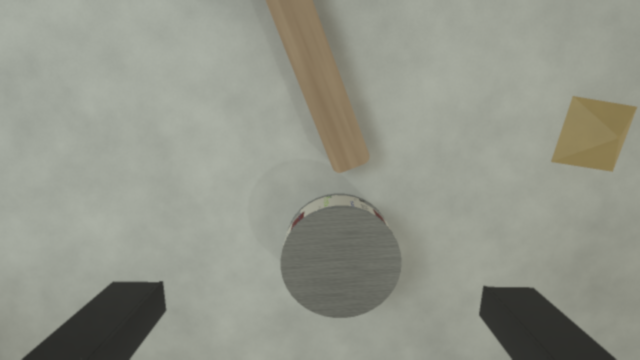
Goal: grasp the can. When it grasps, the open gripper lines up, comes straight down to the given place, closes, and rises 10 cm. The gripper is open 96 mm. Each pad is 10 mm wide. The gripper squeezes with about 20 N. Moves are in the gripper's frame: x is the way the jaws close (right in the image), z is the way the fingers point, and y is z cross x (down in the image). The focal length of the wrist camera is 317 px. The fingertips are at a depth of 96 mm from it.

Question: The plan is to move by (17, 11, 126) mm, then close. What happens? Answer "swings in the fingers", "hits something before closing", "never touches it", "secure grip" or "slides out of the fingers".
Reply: slides out of the fingers

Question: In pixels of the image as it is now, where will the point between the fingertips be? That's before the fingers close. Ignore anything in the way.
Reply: (346, 205)

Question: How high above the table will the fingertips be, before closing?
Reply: 26 mm

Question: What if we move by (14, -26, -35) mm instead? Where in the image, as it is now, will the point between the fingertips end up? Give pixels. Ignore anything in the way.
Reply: (407, 288)

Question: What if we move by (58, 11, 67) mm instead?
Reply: (432, 241)
